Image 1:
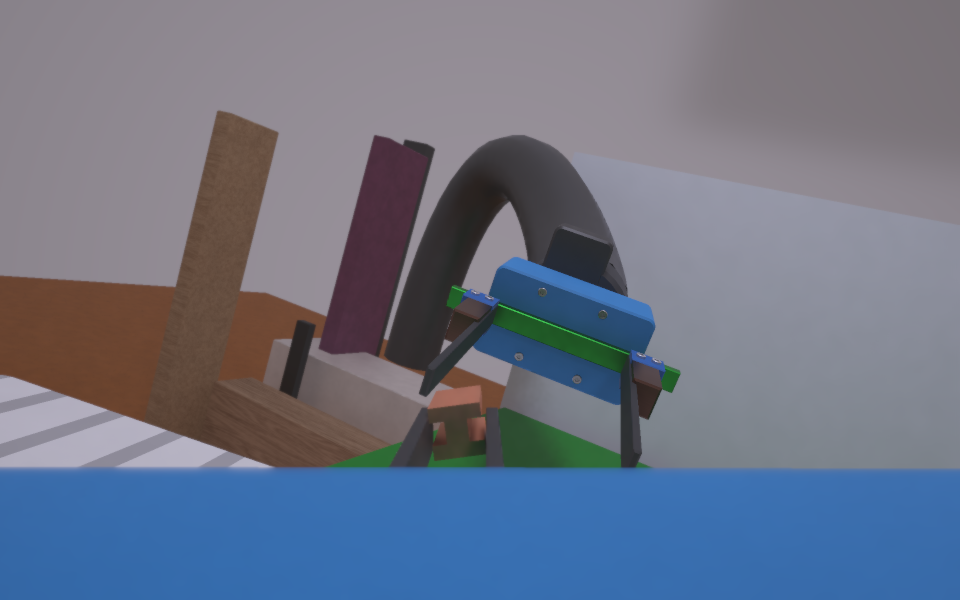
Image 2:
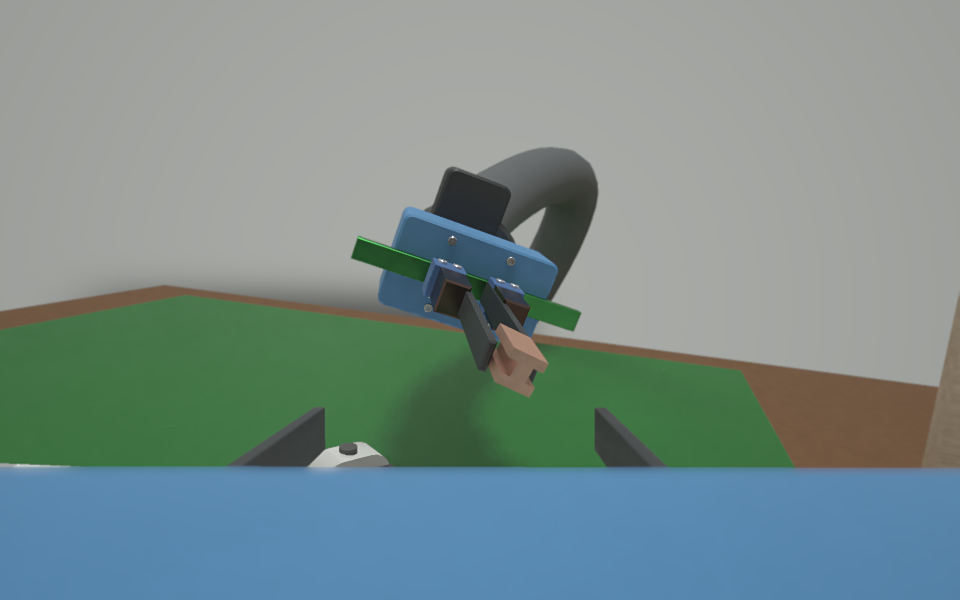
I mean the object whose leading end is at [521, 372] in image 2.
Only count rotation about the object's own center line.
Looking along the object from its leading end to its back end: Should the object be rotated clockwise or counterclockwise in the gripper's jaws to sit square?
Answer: counterclockwise

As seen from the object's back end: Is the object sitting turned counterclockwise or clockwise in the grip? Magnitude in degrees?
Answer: 8° counterclockwise

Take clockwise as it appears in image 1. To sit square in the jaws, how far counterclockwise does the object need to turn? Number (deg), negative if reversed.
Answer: -8

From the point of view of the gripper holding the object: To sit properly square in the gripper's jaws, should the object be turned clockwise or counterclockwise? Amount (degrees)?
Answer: 8° clockwise
